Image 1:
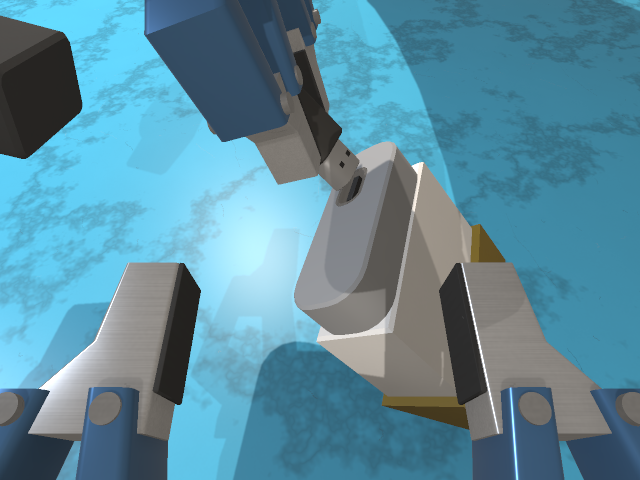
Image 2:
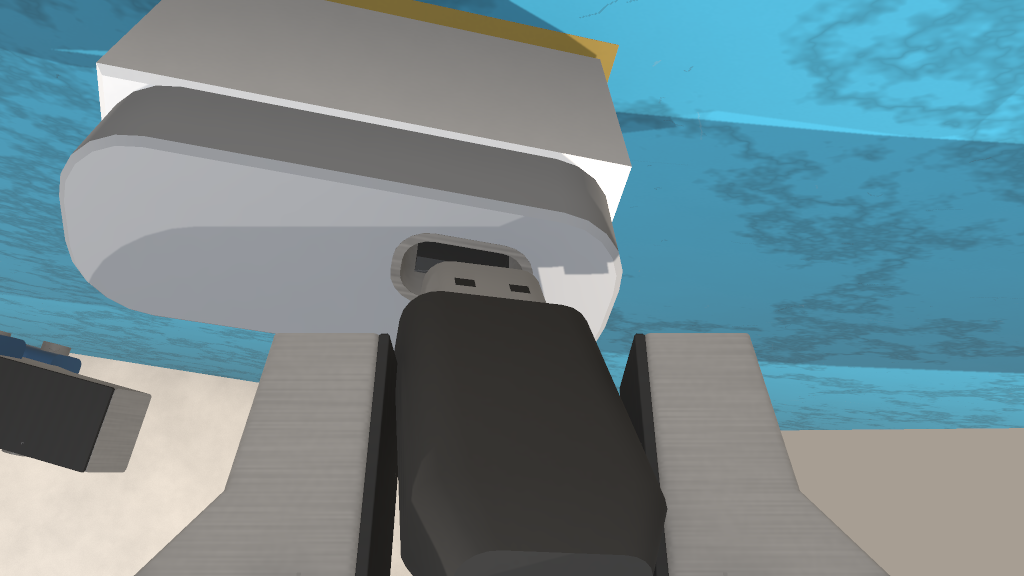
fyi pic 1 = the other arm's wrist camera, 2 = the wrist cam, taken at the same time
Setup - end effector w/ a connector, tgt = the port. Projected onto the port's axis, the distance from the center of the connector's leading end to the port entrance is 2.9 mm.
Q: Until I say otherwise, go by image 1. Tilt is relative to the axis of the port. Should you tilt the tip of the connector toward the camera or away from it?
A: away
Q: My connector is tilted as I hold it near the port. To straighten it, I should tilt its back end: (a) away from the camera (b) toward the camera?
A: b
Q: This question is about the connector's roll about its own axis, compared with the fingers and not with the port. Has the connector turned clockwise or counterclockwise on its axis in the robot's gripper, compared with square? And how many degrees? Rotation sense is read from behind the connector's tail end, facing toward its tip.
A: clockwise, 12°
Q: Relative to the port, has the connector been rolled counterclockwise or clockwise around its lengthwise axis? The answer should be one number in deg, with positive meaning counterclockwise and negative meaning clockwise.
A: 0
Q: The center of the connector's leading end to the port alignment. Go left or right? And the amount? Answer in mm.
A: left, 1.5 mm
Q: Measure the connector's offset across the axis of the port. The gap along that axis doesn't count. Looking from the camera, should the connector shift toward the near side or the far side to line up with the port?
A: Near side
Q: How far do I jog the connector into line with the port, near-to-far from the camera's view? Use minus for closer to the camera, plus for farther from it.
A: -1.9 mm
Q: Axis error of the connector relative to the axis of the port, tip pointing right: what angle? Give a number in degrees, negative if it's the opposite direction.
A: 4
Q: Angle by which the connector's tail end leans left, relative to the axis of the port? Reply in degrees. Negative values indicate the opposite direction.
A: 4
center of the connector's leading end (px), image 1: (348, 175)
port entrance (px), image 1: (351, 186)
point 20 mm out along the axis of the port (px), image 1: (312, 142)
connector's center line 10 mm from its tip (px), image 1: (326, 154)
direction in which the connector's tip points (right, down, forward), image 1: [0.71, 0.63, 0.31]
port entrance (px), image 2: (461, 275)
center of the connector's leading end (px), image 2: (480, 293)
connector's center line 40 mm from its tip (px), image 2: (539, 547)
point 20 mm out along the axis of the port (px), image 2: (456, 390)
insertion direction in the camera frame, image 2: [-0.02, -0.61, 0.80]
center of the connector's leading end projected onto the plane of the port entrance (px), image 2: (480, 278)
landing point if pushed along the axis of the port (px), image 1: (353, 181)
